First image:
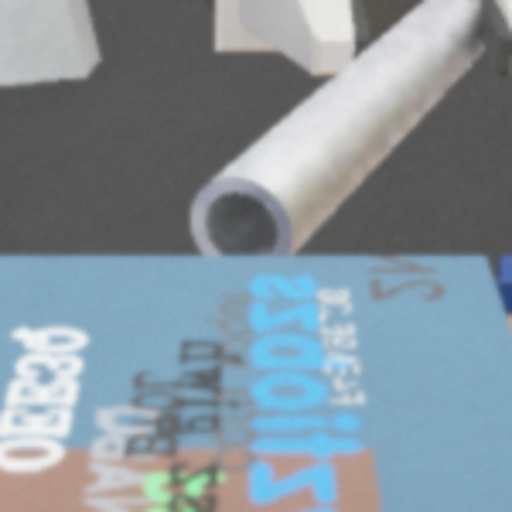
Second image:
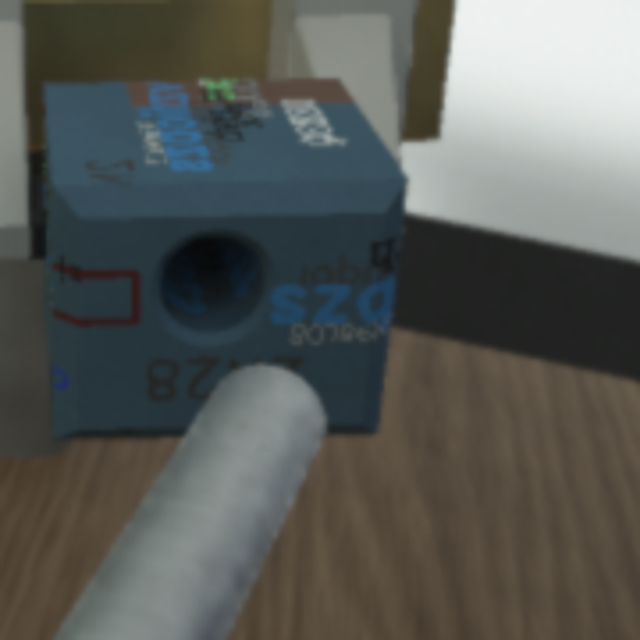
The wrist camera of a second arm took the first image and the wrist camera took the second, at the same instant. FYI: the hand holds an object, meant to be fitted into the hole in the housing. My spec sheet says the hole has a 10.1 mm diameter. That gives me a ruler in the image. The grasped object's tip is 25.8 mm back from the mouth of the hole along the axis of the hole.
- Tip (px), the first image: (241, 228)
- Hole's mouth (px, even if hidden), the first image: (255, 367)
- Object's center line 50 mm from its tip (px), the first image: (411, 67)
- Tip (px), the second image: (266, 419)
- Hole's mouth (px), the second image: (213, 289)
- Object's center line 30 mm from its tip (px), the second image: (153, 618)
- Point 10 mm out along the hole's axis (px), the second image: (227, 333)
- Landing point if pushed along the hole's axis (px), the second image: (225, 292)
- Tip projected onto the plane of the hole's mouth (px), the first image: (239, 372)
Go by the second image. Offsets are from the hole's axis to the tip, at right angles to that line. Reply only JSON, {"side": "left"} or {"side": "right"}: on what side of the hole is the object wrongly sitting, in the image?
{"side": "right"}
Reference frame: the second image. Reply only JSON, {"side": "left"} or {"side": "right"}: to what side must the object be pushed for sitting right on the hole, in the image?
{"side": "left"}
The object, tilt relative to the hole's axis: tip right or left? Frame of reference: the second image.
Right
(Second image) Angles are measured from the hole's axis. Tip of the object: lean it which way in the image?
Left
